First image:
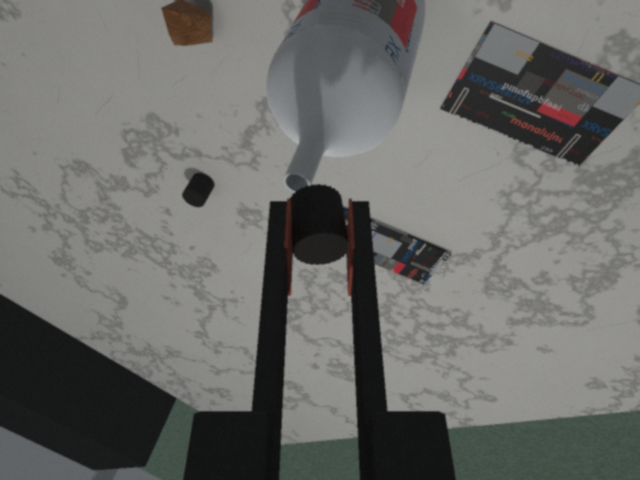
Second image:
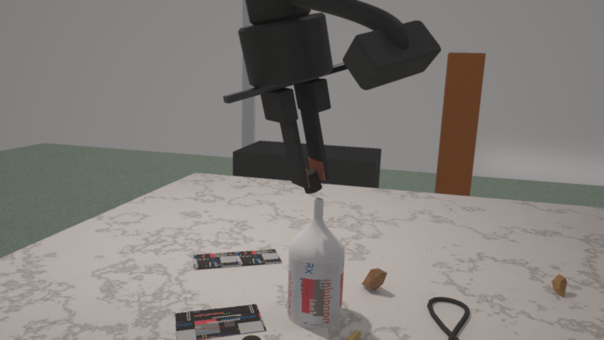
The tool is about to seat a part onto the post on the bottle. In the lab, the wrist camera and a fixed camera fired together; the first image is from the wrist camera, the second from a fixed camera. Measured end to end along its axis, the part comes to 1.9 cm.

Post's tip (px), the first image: (296, 183)
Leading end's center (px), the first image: (315, 201)
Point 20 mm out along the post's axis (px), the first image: (279, 224)
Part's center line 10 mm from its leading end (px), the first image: (318, 226)
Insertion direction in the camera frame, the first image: [0.25, -0.74, 0.62]
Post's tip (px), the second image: (318, 198)
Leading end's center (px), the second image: (313, 189)
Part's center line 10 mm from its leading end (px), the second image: (310, 180)
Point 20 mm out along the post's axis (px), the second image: (319, 179)
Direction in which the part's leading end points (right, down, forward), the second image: [0.32, 0.90, 0.29]
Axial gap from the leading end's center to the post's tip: 12 mm
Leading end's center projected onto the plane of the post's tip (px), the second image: (313, 201)
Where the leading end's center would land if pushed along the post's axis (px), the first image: (323, 178)
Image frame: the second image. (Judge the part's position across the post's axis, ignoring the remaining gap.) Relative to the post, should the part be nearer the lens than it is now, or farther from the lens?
Farther
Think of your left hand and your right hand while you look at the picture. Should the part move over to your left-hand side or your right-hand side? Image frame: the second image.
It should move over to the right-hand side.
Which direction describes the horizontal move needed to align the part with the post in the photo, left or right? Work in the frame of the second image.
Right
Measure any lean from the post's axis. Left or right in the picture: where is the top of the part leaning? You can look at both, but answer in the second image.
Left
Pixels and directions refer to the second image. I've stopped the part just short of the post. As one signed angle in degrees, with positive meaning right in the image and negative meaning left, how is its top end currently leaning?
-20°
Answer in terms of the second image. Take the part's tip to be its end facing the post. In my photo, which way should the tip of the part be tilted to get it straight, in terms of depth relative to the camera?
Toward the camera
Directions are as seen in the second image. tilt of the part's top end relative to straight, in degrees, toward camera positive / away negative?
+7°
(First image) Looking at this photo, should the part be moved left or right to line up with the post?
It should be moved left.
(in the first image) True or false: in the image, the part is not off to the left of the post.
True
